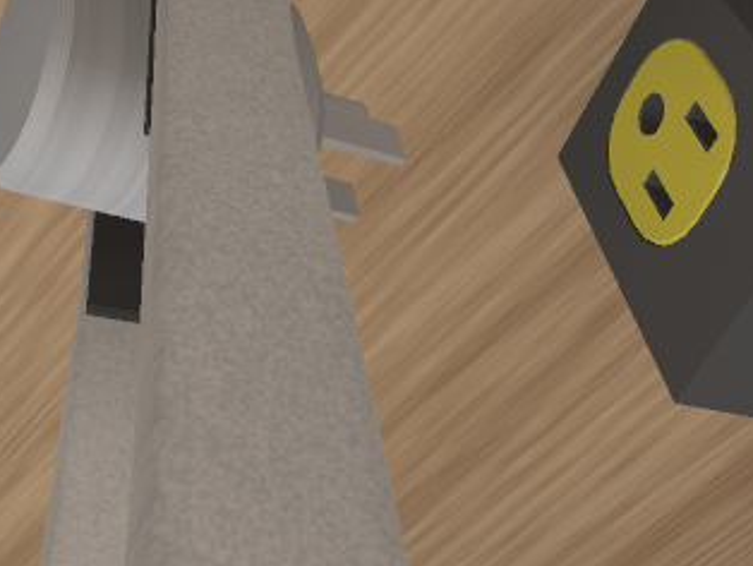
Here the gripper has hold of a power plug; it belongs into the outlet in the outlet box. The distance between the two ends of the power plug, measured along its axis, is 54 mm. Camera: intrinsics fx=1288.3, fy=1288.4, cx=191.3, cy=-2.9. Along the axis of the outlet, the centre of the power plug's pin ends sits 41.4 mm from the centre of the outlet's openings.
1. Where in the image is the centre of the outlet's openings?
(665, 138)

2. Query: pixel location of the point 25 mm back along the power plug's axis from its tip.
(214, 106)

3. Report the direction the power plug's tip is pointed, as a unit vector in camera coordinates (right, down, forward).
[0.90, 0.27, 0.34]

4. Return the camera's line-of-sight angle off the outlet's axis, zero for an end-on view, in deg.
57

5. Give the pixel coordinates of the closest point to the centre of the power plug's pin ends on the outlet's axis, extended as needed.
(404, 79)

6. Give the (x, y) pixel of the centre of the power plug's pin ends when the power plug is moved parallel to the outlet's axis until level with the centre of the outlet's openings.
(624, 203)

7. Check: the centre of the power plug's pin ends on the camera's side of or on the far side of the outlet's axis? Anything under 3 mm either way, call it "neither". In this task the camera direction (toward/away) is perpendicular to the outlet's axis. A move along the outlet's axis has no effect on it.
far side

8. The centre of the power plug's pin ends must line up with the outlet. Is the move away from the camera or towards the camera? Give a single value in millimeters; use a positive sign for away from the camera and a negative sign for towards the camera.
-7

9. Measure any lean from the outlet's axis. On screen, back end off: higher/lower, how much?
Higher, 3°

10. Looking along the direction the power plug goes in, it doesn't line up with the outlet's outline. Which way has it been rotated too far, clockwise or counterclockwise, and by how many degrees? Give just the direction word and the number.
clockwise 7

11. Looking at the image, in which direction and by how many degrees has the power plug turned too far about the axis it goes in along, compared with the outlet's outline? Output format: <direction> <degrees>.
clockwise 7

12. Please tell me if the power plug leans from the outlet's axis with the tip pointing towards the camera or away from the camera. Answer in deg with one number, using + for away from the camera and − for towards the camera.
8

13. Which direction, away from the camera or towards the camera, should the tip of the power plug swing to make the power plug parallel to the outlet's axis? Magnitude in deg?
8 deg towards
